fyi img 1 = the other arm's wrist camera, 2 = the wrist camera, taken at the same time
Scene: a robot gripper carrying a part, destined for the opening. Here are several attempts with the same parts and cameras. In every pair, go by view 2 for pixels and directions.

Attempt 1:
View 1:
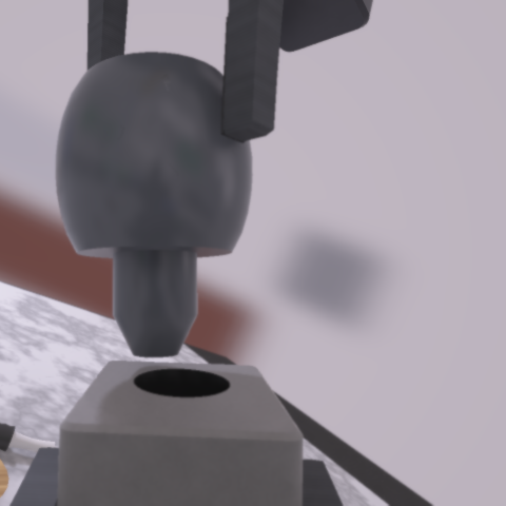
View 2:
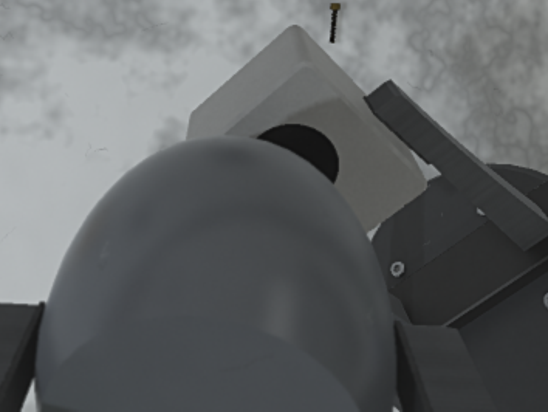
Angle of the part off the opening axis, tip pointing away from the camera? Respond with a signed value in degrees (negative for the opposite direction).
2
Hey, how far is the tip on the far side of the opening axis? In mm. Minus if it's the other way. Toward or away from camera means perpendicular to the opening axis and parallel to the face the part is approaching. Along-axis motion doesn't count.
-3

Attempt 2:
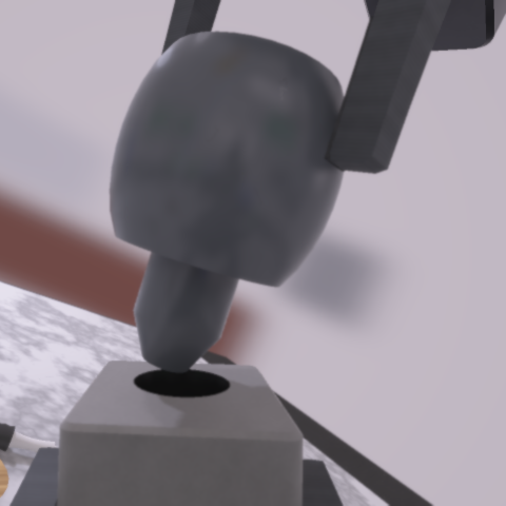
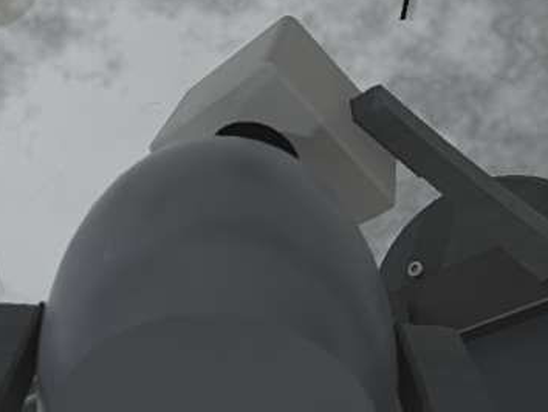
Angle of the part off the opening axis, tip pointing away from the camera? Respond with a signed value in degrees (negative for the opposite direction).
12

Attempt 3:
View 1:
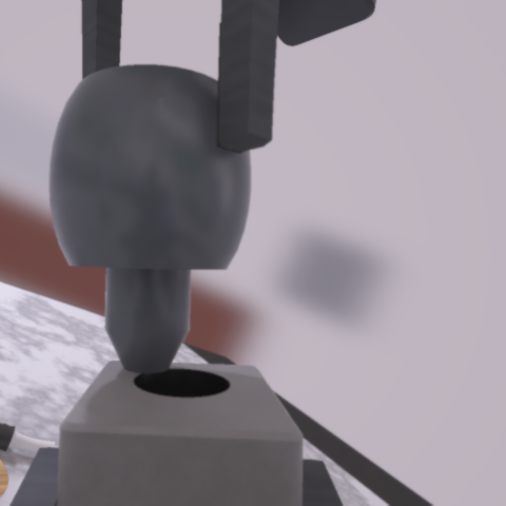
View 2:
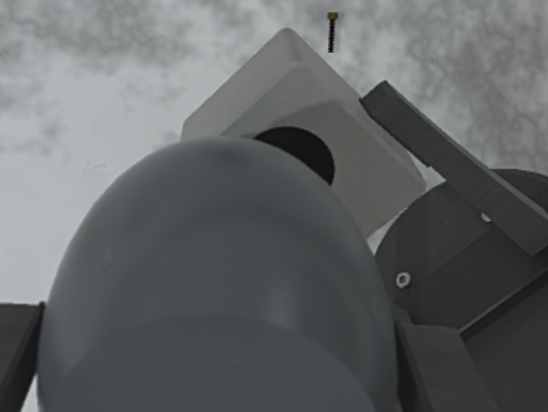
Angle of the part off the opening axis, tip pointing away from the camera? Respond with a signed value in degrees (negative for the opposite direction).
0
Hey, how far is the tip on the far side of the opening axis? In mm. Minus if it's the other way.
-2
